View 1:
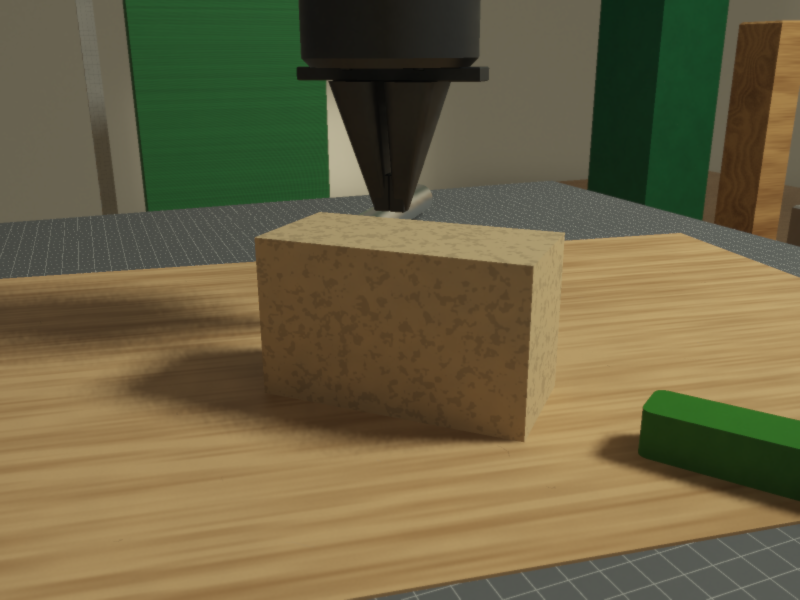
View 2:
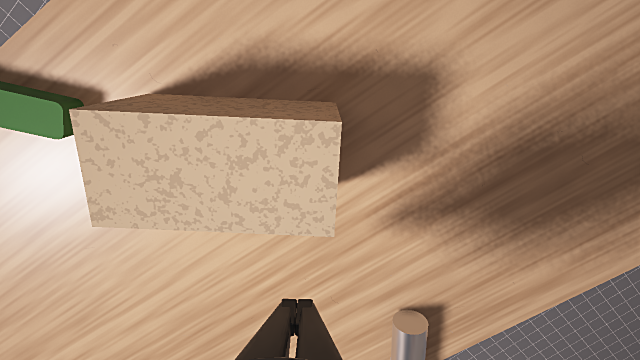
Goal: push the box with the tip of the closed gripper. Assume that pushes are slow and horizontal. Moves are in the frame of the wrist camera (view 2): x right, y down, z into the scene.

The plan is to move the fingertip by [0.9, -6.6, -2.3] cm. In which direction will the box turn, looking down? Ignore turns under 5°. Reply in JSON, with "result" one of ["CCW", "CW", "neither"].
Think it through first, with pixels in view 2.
The push goes from [297, 304] to [313, 170].
In view 2, it goes mostly up.
The center of mass is at [229, 156]. Projected to the push's height, it's at [214, 172].
The push's line passes right of the center of mass.
Pushing up, right of the center of mass, turns it counterclockwise.
Answer: {"result": "CCW"}
